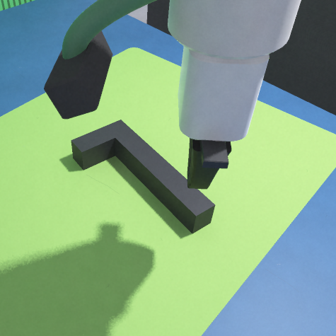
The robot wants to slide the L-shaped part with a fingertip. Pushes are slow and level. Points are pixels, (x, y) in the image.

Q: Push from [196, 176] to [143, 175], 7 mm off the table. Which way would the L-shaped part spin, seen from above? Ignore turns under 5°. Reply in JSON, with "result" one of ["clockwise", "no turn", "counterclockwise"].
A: {"result": "clockwise"}
